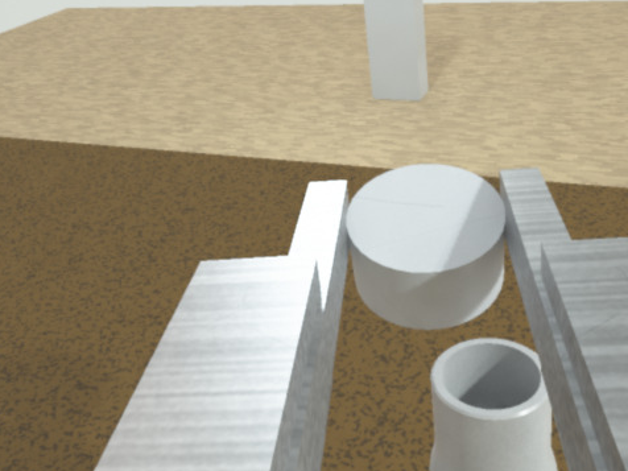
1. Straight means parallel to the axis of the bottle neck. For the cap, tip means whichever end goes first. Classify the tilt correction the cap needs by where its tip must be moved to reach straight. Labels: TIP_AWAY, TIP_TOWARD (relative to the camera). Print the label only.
TIP_TOWARD

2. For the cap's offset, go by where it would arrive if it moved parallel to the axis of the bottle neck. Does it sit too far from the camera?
Yes.

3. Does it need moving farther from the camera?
No.

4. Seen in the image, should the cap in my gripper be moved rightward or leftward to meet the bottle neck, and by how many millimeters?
Rightward, 11.6 mm

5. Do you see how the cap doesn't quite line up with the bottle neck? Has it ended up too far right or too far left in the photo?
It's ended up too far left.

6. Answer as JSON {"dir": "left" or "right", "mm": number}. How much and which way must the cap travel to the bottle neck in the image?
{"dir": "right", "mm": 11.6}
